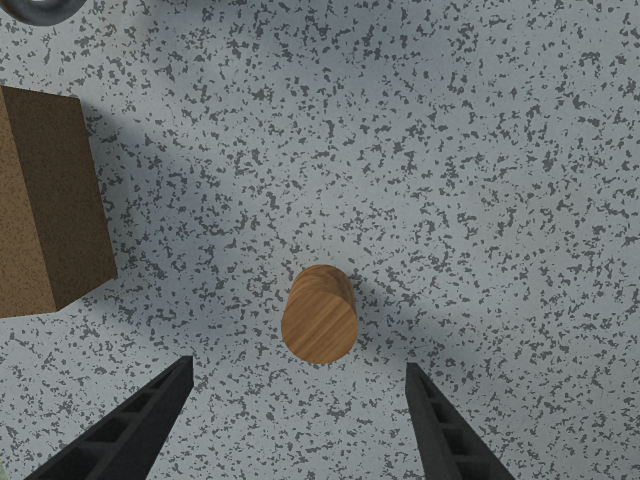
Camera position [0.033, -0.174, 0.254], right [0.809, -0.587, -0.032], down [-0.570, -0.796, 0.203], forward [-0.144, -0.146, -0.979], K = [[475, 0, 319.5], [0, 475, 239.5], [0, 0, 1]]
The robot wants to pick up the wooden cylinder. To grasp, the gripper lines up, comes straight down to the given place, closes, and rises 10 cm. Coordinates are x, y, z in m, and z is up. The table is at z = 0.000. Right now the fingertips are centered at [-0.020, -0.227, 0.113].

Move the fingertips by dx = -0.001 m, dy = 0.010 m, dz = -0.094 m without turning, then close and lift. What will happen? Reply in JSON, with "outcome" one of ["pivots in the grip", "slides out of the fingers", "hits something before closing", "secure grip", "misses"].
{"outcome": "slides out of the fingers"}

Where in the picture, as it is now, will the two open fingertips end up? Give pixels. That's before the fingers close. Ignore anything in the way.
[232, 270] and [366, 274]

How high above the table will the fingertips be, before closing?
0.018 m

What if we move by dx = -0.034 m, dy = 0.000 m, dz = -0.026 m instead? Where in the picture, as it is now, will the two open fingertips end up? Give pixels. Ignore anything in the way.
[146, 385] and [322, 390]

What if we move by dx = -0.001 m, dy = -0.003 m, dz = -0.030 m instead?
[219, 340] and [397, 345]
